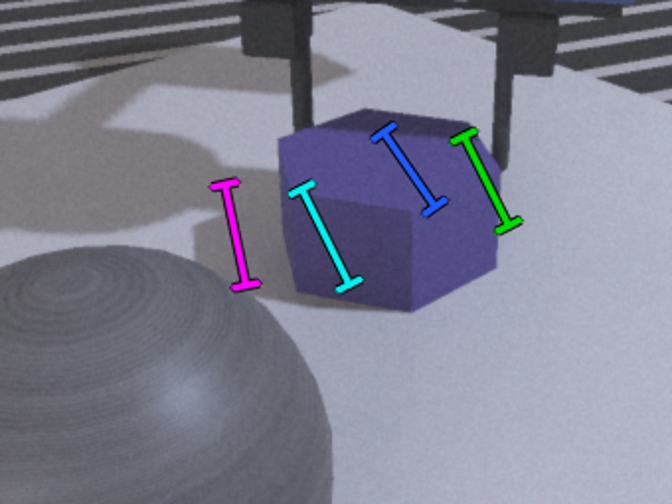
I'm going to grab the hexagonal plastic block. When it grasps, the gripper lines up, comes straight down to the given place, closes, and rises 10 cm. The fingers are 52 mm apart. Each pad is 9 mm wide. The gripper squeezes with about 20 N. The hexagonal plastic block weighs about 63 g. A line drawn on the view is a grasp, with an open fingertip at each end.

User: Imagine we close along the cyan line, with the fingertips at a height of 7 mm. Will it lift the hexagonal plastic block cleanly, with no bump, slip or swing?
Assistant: No
